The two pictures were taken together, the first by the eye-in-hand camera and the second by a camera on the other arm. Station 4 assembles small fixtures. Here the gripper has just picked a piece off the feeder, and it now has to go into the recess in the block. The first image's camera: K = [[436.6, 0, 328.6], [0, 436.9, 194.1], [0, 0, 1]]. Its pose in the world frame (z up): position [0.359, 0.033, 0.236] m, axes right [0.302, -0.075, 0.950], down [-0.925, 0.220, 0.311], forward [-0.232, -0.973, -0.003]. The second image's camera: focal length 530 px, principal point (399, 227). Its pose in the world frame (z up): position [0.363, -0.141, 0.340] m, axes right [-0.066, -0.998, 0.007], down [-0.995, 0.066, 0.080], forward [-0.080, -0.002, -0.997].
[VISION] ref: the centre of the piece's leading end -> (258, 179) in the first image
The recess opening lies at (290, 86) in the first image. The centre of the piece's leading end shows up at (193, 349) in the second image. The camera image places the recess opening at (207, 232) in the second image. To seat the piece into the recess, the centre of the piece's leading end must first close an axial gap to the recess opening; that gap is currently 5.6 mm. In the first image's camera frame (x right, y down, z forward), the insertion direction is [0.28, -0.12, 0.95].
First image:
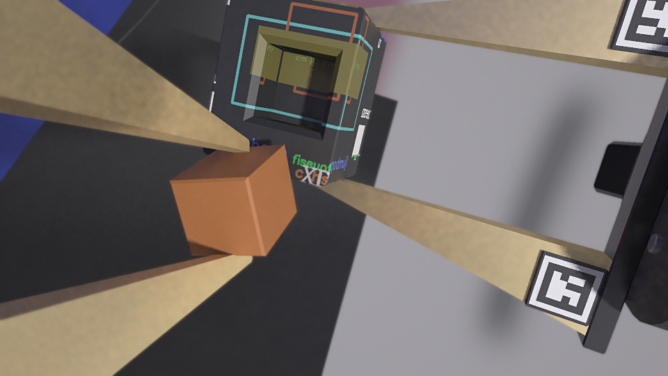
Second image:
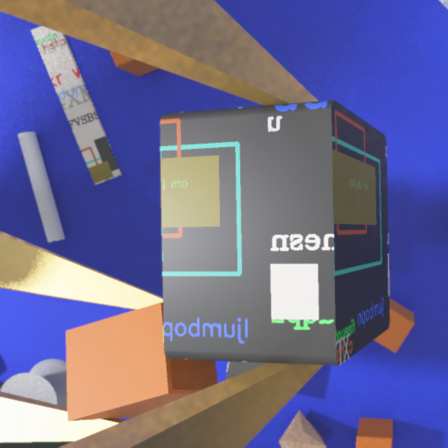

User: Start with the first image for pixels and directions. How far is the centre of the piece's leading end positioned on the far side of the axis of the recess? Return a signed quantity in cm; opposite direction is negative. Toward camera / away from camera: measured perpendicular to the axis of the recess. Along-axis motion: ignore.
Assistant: 0.72
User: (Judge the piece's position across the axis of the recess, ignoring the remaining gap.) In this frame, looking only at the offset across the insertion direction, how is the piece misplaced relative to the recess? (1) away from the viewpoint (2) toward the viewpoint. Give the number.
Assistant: 1
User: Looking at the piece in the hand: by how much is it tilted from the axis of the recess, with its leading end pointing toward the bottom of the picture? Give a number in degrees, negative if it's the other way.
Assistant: -16.3
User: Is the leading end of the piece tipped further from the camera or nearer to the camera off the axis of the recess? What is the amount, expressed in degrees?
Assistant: further, 2.5°
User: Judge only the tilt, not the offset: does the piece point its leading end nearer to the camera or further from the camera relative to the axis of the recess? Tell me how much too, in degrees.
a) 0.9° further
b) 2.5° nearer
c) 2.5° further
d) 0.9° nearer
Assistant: c
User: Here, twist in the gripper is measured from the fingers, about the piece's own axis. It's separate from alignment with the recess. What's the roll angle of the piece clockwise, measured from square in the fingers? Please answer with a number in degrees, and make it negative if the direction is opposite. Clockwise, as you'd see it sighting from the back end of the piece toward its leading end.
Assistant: -0.2
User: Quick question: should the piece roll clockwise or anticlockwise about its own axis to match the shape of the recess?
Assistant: clockwise
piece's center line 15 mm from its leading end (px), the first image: (236, 201)
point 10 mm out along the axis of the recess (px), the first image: (277, 82)
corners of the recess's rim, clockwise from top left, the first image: (264, 41), (334, 55), (317, 132), (250, 115)
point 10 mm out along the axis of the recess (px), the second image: (170, 232)
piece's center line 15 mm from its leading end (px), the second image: (137, 365)
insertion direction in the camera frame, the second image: [0.97, -0.02, -0.22]
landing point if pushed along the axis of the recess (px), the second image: (214, 350)
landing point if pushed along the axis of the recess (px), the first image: (266, 178)
